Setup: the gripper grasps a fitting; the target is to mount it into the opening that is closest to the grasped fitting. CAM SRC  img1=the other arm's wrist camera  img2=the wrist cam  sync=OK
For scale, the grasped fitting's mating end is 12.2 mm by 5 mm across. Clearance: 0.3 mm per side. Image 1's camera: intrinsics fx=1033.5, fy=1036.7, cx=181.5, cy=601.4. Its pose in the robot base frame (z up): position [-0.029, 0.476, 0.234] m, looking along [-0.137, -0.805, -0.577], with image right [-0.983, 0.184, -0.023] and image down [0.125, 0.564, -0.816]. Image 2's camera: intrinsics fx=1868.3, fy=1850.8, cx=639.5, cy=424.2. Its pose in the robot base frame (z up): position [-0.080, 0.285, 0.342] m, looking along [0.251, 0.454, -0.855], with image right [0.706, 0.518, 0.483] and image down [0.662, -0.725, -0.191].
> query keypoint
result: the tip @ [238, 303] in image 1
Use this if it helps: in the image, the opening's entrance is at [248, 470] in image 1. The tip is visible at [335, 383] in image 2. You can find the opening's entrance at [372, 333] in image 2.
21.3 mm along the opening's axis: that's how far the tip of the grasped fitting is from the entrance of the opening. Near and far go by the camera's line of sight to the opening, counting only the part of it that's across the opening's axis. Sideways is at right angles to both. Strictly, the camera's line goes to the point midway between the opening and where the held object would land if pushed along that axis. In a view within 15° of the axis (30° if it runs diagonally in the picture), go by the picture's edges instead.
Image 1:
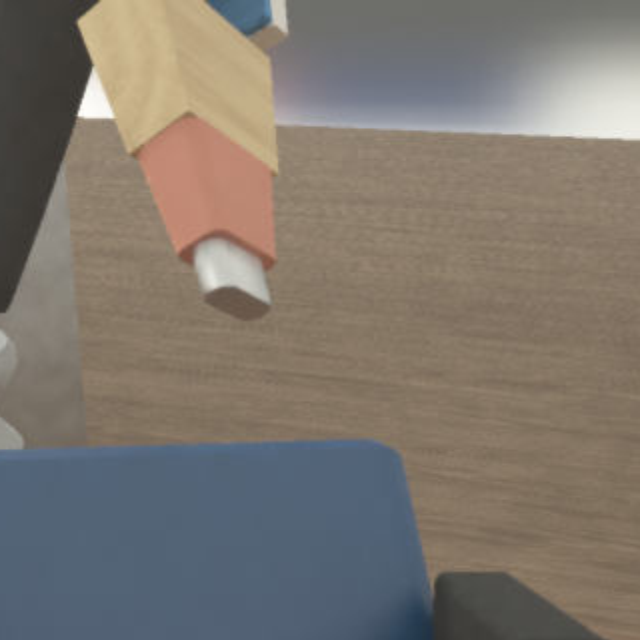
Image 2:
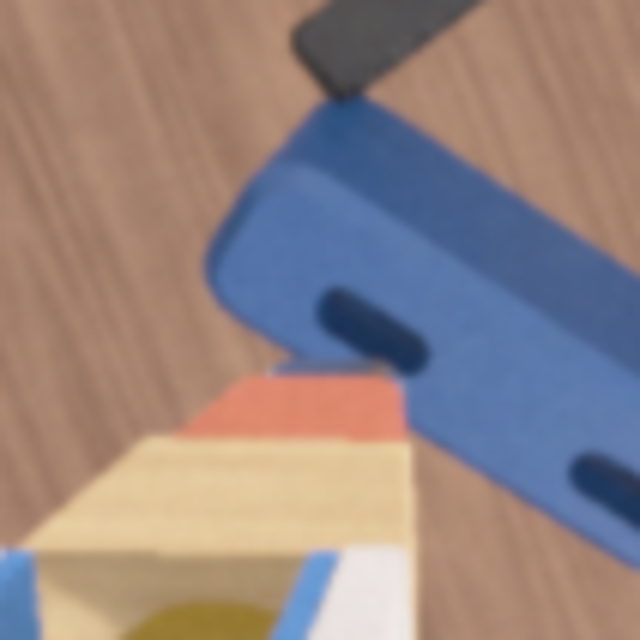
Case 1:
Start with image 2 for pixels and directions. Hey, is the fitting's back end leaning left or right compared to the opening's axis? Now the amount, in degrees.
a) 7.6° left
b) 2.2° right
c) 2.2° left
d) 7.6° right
b

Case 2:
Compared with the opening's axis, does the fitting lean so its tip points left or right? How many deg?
left, 2.2°

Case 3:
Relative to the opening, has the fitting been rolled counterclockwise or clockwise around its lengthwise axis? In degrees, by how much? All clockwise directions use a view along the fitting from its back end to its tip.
counterclockwise, 34.6°

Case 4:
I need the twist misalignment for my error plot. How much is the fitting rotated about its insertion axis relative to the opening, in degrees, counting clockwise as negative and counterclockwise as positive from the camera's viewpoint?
34.6°

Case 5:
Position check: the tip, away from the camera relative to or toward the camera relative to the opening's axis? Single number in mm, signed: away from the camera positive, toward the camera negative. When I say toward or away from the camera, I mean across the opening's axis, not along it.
-4.2

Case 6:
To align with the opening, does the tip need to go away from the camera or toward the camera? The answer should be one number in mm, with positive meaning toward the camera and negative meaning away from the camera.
-4.2

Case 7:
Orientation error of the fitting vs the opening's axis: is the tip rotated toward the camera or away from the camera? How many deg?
toward, 0.2°

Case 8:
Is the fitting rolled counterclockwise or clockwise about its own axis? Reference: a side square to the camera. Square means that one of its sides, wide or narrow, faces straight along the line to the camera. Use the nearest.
counterclockwise
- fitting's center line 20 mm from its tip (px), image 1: [207, 169]
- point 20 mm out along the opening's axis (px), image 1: [222, 329]
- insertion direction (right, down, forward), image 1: [0.16, 0.96, -0.24]
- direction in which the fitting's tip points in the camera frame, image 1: [0.19, 0.95, -0.23]
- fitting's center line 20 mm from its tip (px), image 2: [285, 491]
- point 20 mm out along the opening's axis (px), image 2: [325, 417]
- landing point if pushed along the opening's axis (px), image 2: [384, 296]
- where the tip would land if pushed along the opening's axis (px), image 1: [267, 456]

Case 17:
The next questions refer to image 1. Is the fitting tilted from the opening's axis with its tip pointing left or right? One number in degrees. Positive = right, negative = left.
2.1

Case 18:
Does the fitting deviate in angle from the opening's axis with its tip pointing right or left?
right
